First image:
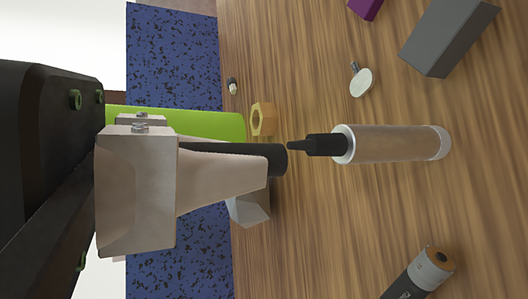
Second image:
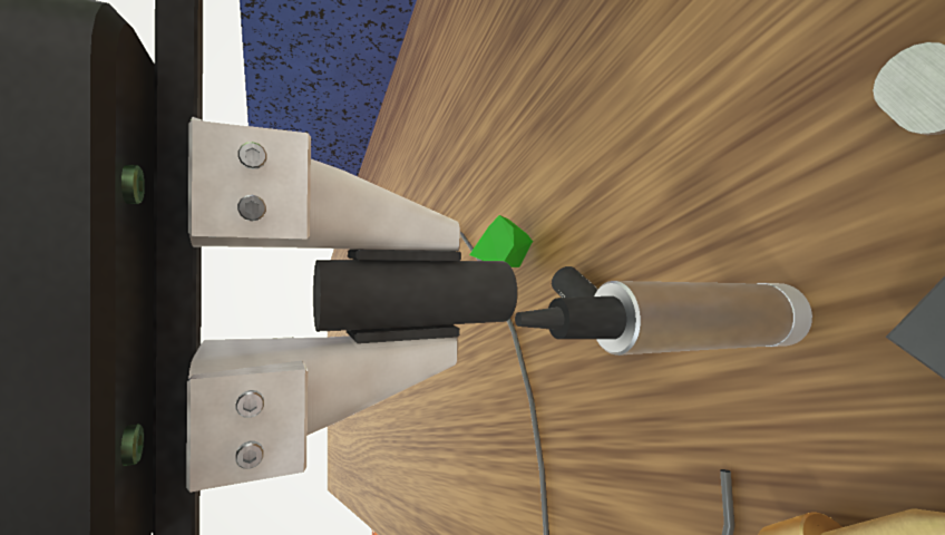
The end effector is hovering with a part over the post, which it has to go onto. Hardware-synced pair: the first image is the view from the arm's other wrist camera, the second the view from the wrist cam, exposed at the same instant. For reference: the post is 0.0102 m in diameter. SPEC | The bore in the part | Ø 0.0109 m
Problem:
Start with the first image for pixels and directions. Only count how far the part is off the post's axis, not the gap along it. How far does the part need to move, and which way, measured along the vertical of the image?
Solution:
5.7 mm toward the top

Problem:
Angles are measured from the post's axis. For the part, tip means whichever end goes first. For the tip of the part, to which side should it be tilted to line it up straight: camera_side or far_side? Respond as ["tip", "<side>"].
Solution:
["tip", "camera_side"]

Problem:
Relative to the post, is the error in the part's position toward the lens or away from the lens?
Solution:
Away from the lens

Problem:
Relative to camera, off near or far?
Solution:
Far

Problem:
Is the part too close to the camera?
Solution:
No.
